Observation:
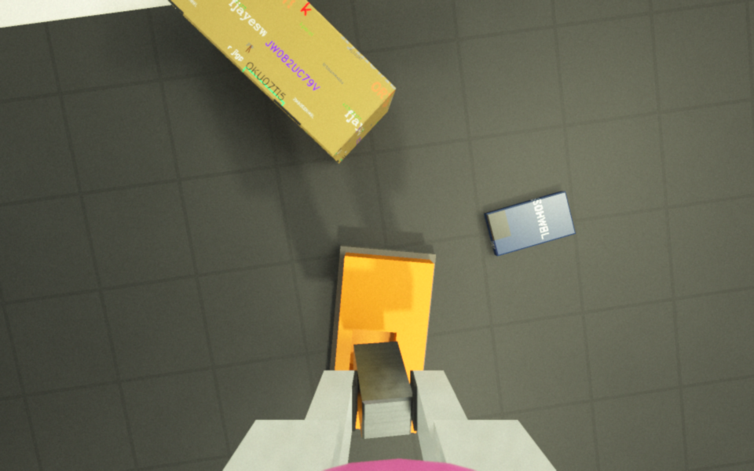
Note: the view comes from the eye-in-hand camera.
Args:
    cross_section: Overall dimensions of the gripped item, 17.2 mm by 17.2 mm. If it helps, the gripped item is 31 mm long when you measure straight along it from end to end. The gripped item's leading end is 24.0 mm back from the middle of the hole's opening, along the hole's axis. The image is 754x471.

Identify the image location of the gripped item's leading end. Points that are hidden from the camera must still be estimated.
(374, 358)
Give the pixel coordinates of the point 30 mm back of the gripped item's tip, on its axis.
(387, 417)
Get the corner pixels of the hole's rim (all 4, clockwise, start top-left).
(352, 329), (396, 332), (392, 375), (348, 371)
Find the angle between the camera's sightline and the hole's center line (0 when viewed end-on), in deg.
19°
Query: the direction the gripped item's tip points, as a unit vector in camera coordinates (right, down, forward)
[-0.14, -0.43, 0.89]
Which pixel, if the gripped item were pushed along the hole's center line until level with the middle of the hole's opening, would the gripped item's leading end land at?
(373, 339)
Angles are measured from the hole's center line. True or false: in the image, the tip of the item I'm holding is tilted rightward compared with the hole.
False
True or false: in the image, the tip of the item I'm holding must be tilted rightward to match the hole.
True
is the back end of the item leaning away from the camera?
yes
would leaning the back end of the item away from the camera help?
no
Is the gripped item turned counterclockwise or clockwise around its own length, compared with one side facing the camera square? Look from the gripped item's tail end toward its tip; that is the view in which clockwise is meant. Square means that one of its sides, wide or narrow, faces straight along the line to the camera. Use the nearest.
Clockwise
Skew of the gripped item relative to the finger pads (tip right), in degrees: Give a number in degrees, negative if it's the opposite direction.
-8
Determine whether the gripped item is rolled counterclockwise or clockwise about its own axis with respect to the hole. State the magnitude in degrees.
Counterclockwise, 6°
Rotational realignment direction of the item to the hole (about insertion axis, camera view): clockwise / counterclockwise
clockwise
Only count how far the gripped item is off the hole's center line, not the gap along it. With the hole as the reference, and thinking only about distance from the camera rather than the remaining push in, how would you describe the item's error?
Closer to the camera than the target
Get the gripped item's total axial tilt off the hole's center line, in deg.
21°
